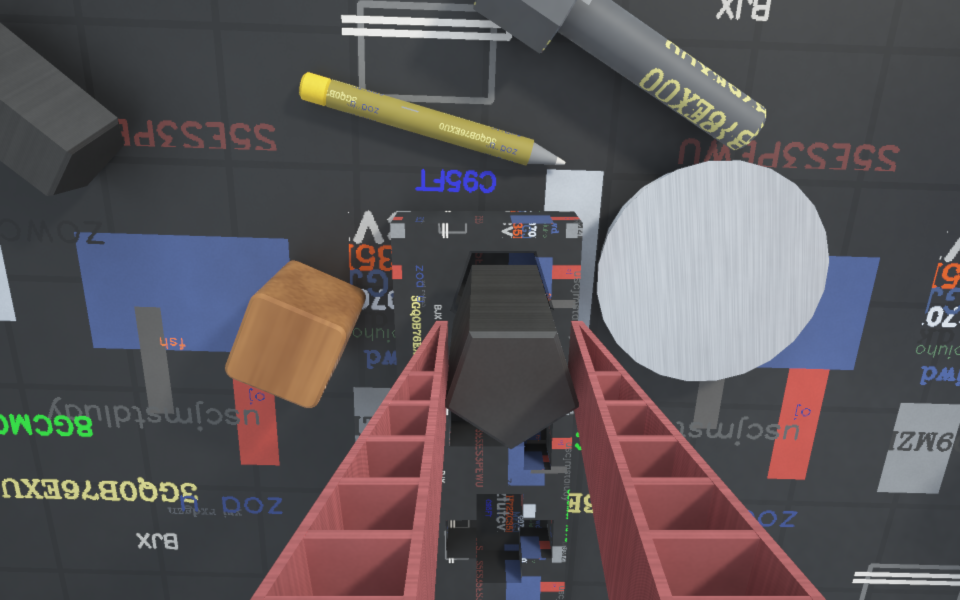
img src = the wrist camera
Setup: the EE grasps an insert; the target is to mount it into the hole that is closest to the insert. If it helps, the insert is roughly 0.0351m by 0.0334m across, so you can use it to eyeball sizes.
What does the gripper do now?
It's lined up and straight, so guide it straight in.
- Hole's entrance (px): (502, 294)
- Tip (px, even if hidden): (503, 305)
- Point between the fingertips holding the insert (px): (508, 347)
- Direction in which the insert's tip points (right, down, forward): [0.00, -0.32, 0.95]
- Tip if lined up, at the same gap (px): (503, 305)
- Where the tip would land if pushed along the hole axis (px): (502, 294)
